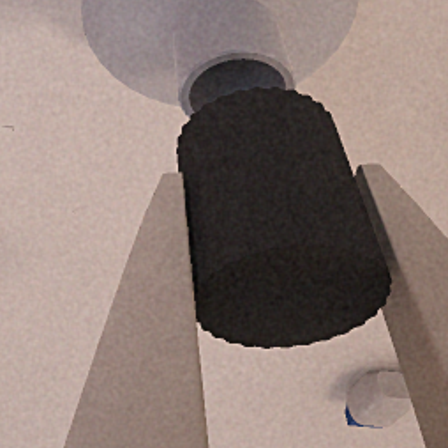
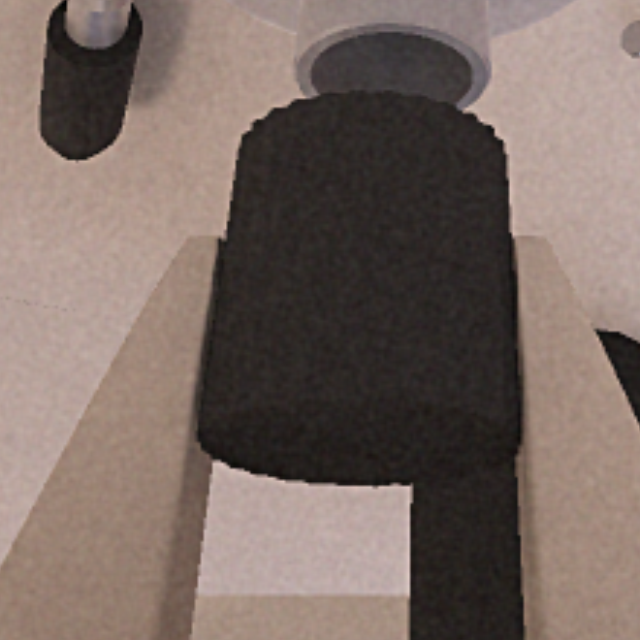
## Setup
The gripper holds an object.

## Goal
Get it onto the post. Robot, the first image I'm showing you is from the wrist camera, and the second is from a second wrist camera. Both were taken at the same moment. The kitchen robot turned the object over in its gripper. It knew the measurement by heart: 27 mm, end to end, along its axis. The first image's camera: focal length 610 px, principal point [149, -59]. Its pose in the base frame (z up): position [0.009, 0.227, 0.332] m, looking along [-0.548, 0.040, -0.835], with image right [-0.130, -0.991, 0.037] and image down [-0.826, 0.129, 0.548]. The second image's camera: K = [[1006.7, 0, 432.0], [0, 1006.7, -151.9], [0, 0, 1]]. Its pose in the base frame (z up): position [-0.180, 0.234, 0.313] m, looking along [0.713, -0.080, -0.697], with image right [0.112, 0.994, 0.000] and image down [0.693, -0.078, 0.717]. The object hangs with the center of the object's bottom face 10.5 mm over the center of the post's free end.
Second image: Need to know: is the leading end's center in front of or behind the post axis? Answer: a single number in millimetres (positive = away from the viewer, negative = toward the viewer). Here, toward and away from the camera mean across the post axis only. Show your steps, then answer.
The second image: leading end at [373, 159], post at [391, 78]
The first image: leading end at [255, 143], post at [237, 94]
Let g be the gap along the axis, d the offset away from the second image's camera, and s the offset to the right in the second image
s ≈ -1.7 mm
In the second image it looks 8.4 mm out along the axis: 0.85 g + 0.52 d = 8.4
In the first image it looks 8.7 mm out along the axis: 0.75 g - 0.64 d - 0.17 s = 8.7
Solving: g = 10.4 mm, d = -0.9 mm
So: -0.9
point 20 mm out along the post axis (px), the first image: [256, 187]
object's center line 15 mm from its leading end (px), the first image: [273, 222]
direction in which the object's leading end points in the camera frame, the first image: [-0.04, -0.55, 0.84]
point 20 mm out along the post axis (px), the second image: [386, 254]
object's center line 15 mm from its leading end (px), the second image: [366, 307]
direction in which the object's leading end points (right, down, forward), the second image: [0.00, -0.72, 0.70]
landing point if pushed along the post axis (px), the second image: [376, 73]
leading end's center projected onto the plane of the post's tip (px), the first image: [245, 97]
